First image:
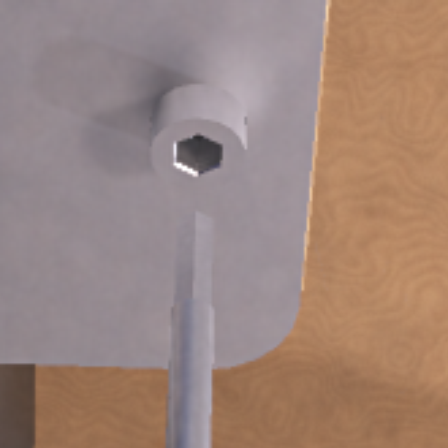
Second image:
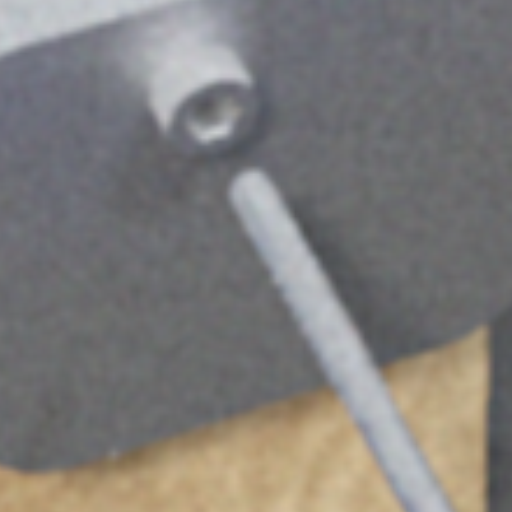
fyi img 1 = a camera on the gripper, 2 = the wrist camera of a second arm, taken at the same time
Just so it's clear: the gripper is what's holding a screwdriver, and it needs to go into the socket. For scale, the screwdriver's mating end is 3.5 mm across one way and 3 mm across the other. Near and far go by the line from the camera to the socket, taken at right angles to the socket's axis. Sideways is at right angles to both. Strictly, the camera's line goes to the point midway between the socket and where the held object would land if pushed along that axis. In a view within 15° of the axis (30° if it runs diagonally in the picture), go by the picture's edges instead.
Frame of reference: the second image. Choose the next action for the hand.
It's lined up and straight, so slide it straight in.
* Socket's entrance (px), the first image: (197, 154)
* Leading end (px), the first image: (195, 224)
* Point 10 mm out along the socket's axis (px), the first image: (195, 239)
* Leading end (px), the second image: (247, 185)
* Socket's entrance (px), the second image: (213, 116)
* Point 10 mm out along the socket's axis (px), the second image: (257, 195)
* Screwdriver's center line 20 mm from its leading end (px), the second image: (342, 354)
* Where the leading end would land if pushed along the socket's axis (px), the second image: (210, 117)
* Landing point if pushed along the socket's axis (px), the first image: (197, 152)

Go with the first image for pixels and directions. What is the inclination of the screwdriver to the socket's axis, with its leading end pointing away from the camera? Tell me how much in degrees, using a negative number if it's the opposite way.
0
